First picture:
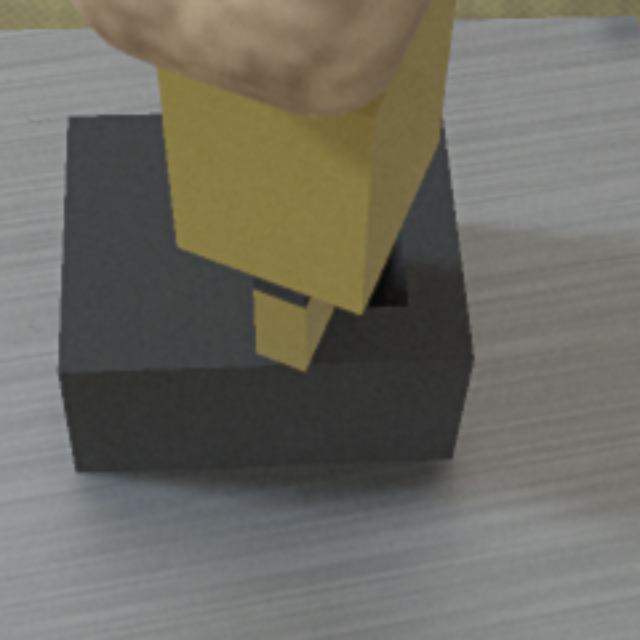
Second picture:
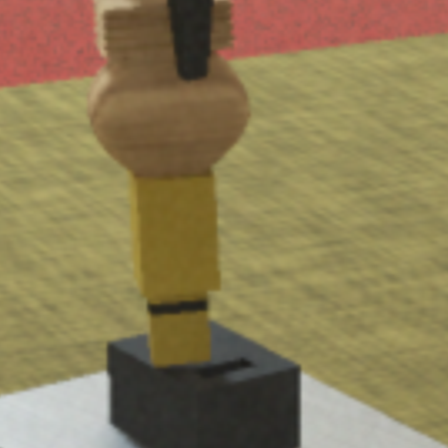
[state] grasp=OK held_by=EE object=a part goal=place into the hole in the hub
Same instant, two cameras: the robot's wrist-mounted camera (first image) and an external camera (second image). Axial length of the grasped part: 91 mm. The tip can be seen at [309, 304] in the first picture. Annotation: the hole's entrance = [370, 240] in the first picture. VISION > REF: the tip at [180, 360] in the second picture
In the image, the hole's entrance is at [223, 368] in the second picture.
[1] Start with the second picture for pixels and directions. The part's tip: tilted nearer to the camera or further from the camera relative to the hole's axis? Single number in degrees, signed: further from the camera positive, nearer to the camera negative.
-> -0.1

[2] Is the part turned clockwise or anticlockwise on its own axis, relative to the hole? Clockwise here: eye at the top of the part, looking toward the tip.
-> Clockwise

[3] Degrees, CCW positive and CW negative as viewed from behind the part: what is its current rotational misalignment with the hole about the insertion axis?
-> -25.7°

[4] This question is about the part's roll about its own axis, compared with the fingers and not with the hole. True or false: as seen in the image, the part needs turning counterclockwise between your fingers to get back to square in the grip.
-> True

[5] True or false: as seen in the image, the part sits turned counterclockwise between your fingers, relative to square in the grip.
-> False

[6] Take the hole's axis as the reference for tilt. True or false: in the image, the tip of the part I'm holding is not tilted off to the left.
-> True

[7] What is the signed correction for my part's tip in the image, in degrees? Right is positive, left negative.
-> -2.7°

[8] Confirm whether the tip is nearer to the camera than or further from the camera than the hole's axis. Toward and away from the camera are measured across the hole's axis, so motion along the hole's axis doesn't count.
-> Further
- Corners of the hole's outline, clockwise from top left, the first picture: [334, 177], [395, 176], [408, 306], [344, 308]
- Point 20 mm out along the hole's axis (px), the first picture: [383, 121]
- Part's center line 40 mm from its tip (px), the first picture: [312, 57]
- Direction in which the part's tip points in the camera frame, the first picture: [0.00, 0.58, 0.82]
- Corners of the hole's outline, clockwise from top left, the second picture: [190, 370], [242, 357], [257, 365], [204, 378]
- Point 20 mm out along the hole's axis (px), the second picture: [224, 290]
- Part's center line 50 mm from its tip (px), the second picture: [170, 164]
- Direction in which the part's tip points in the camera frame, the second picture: [0.05, 0.96, 0.29]
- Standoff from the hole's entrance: 1.6 mm
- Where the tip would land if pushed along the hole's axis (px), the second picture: [180, 366]
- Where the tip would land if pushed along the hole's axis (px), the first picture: [309, 312]

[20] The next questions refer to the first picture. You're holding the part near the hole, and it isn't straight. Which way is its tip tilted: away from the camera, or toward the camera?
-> away

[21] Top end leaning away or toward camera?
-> toward
